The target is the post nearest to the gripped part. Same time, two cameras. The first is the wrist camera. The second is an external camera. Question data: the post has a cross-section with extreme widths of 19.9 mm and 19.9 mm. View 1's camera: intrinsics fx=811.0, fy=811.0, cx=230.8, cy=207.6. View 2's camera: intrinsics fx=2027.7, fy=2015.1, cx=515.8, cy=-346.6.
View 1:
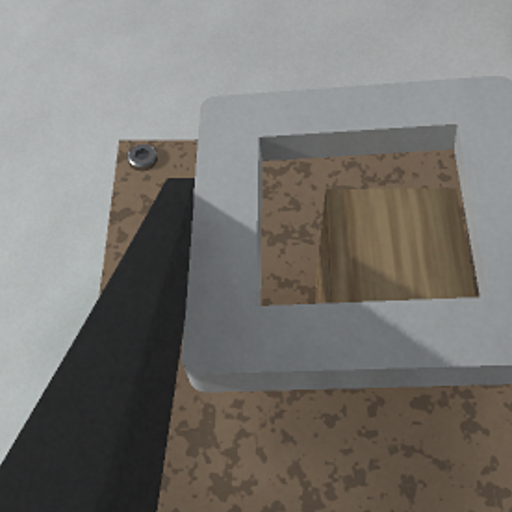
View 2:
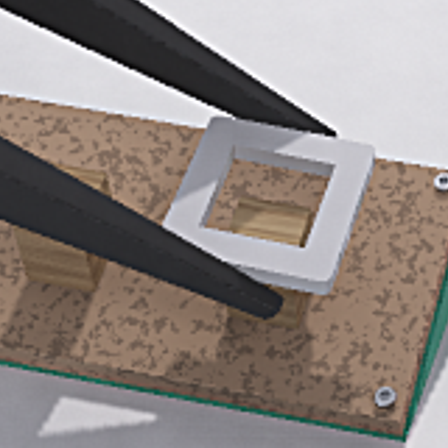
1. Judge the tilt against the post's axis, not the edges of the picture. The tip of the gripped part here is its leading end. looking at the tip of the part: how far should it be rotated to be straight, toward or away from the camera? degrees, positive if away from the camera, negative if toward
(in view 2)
+5°
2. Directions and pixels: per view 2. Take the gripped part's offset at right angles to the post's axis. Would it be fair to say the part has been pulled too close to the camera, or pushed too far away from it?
pushed
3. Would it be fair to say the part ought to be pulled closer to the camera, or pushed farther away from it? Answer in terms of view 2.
pulled
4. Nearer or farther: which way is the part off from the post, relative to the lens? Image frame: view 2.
Farther
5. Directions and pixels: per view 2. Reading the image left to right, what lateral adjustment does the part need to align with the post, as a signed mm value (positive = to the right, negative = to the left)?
-1.9 mm
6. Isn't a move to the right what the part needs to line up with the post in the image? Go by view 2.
No
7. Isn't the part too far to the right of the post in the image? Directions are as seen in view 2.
Yes
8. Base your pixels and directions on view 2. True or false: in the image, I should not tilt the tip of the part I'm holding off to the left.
True
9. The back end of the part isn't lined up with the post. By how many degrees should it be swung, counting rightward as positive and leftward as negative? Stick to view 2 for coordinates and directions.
-4°
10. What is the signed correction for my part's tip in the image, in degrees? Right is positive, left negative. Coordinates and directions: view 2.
4°
